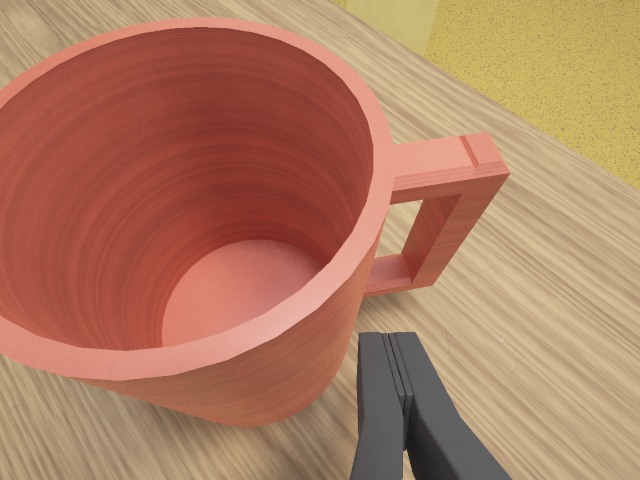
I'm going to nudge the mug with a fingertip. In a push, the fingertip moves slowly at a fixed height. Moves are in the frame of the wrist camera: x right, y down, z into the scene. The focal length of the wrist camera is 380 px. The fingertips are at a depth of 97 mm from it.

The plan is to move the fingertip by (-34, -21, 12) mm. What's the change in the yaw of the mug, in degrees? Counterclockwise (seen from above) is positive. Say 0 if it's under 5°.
0

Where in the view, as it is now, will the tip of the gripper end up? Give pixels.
(258, 272)

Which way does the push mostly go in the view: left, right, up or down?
left

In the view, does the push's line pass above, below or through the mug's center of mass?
Through it
